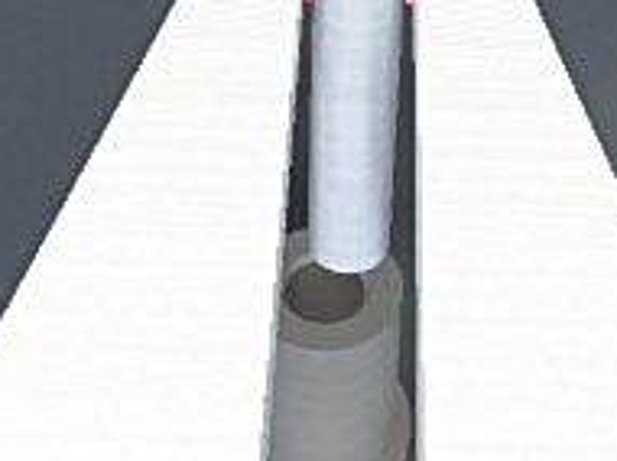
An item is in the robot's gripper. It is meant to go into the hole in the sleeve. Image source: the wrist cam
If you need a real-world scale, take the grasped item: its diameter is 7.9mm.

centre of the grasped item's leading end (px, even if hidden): (348, 248)
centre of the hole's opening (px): (325, 286)
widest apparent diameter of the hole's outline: 79 px
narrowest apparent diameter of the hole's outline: 63 px
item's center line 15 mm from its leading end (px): (353, 127)
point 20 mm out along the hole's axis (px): (330, 148)
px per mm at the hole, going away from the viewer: 7.6
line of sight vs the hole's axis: 40°
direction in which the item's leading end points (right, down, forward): [-0.05, 0.87, 0.49]
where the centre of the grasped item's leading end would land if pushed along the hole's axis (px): (344, 331)
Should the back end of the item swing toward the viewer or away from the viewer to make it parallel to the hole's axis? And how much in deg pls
4° toward
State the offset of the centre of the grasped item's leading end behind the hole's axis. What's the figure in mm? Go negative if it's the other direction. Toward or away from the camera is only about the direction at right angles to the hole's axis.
-5.6
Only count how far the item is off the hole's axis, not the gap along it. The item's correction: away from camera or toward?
Away from the camera.
